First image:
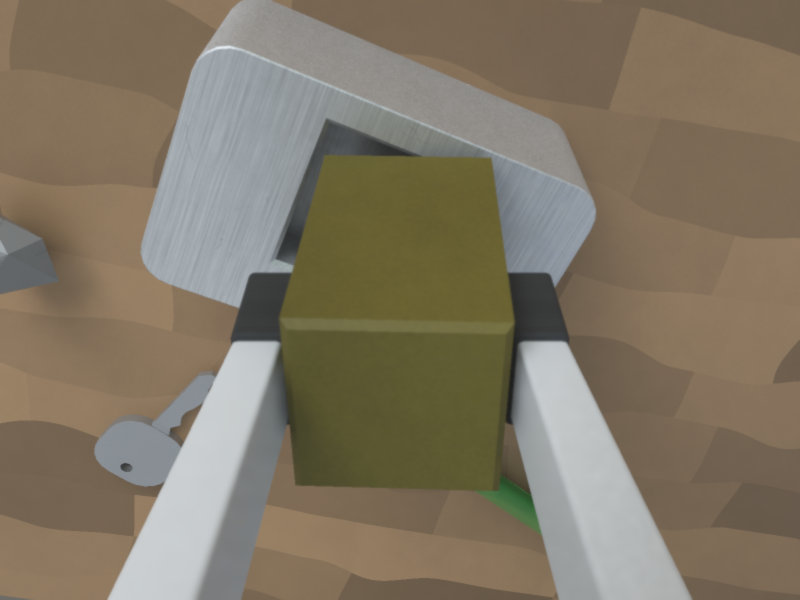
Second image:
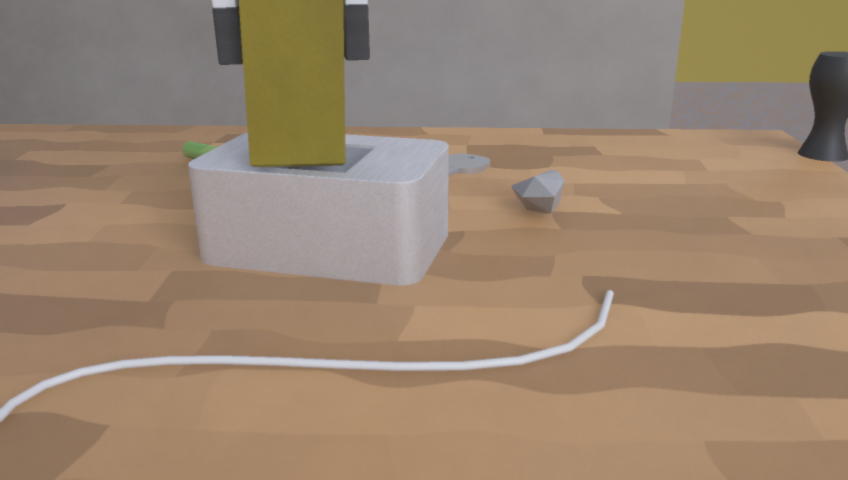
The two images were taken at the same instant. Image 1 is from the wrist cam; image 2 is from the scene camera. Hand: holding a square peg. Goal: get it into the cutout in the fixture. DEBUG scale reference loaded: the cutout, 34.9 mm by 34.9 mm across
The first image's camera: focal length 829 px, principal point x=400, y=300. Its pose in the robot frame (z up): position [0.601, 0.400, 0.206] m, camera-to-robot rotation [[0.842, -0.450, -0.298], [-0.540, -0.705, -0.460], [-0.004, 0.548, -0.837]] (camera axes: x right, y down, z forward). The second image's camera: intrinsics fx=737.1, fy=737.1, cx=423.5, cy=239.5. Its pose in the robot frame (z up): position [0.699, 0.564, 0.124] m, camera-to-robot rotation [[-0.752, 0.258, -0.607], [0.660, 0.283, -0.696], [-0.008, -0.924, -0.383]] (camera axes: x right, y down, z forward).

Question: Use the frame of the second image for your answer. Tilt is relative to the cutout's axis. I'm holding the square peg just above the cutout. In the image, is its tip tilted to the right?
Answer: No
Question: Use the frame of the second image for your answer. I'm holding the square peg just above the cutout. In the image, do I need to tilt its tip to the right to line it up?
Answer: Yes
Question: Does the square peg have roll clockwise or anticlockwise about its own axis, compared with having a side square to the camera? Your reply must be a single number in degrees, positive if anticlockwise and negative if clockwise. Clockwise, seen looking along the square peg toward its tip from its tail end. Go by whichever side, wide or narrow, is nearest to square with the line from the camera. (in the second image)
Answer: -1
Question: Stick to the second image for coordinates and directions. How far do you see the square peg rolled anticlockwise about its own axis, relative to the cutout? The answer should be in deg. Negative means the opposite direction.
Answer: 23
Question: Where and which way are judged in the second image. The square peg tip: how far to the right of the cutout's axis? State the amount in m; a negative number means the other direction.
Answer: -0.0067
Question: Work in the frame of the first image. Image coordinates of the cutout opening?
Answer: x=376, y=224
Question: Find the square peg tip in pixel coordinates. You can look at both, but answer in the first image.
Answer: x=407, y=227
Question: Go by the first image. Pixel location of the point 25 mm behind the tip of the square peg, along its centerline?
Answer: x=403, y=289
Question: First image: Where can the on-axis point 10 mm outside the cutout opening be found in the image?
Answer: x=375, y=247
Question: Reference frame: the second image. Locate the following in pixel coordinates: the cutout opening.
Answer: x=316, y=155
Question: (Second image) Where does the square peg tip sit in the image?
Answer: x=298, y=154
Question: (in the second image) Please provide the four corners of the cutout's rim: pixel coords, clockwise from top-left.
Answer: x=253, y=165, x=292, y=141, x=374, y=146, x=343, y=171
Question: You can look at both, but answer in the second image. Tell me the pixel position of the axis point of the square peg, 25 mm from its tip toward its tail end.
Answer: x=296, y=88
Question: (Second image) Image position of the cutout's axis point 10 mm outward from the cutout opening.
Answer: x=314, y=129
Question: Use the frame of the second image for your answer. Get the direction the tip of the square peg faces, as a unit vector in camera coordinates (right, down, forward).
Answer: [-0.03, 0.92, 0.38]
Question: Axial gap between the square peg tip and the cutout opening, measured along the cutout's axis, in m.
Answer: 0.0007 m
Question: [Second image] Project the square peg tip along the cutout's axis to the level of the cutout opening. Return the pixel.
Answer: x=298, y=156
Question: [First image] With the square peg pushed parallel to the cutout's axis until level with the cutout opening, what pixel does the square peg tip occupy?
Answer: x=407, y=225
